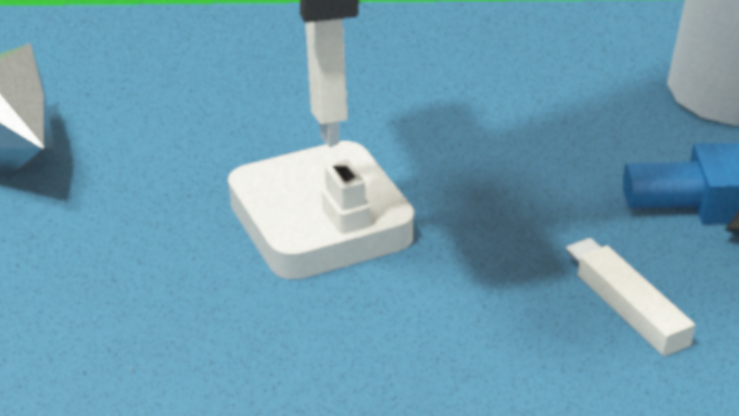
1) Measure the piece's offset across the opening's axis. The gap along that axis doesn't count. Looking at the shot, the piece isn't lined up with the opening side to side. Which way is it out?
Left
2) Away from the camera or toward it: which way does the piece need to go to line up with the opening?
away
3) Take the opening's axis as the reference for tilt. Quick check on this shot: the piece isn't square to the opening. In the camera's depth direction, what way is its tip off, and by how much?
Toward the camera, 9°
